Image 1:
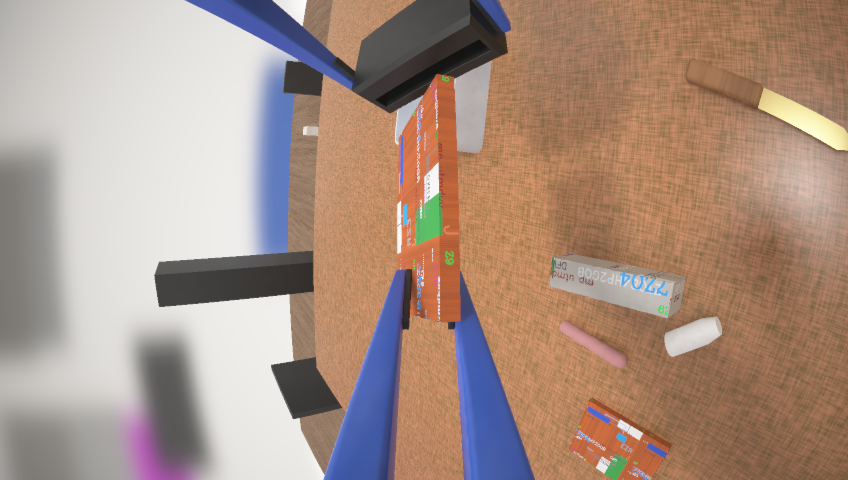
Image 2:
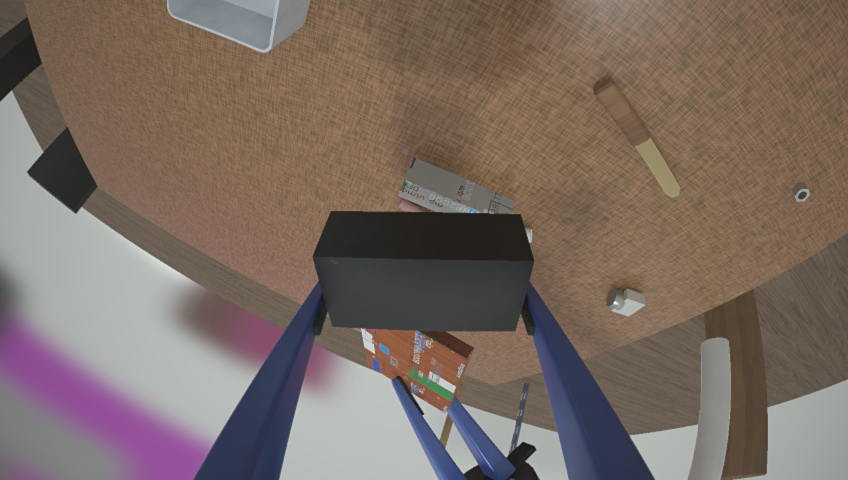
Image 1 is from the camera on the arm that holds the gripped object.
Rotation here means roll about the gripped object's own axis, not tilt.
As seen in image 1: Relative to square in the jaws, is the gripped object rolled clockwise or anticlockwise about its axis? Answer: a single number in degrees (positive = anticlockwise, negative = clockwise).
-17
